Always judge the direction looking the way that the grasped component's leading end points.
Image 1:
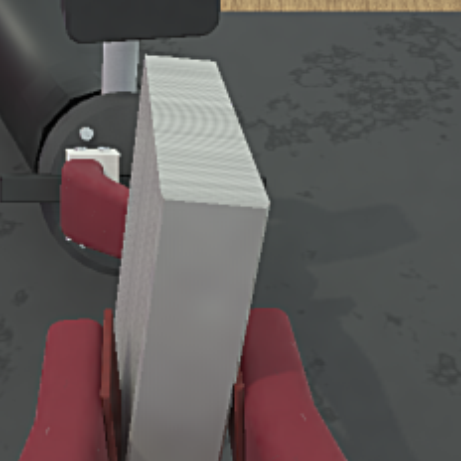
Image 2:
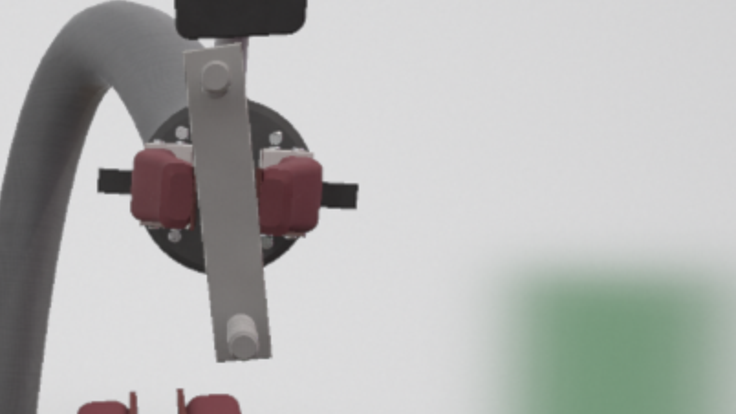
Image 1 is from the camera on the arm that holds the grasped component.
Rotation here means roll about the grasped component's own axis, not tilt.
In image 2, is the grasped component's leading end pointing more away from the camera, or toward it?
Toward
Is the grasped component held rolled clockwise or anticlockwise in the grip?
Clockwise
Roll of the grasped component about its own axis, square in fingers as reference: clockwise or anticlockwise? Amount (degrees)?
Clockwise, 10 deg
